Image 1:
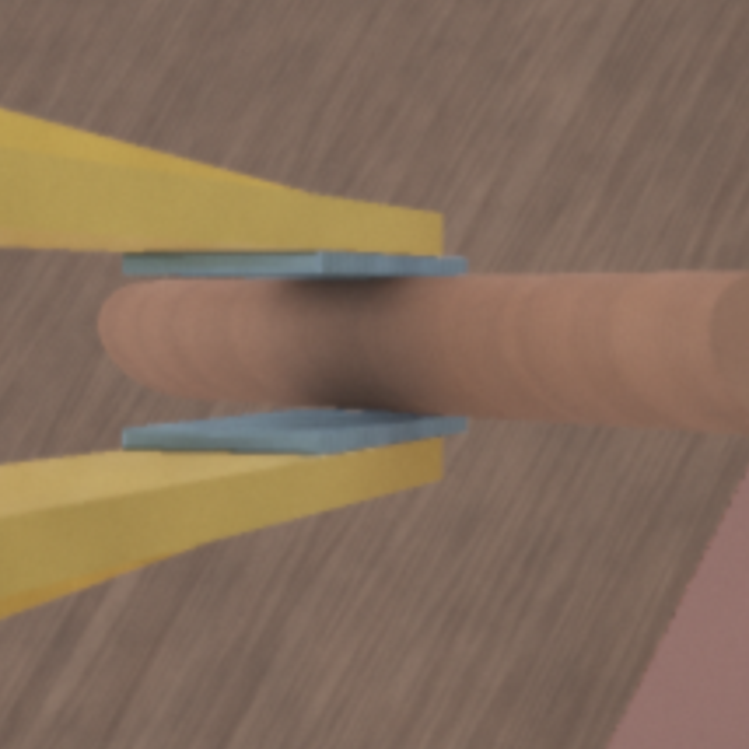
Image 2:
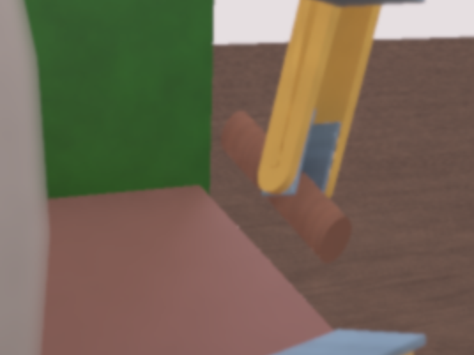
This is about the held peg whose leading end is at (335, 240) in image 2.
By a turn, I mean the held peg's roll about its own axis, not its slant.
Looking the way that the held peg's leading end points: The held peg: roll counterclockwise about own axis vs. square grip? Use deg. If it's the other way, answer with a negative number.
-17

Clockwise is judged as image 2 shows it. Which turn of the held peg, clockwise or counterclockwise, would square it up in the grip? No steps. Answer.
clockwise
